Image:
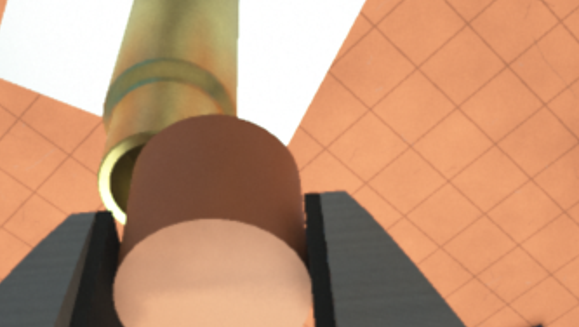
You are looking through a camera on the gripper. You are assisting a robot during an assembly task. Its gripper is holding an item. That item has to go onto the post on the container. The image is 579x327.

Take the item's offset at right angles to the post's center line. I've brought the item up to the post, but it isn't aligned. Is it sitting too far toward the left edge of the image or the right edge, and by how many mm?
The right edge, 8.5 mm
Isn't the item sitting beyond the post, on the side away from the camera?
No
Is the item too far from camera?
No
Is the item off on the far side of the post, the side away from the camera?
No
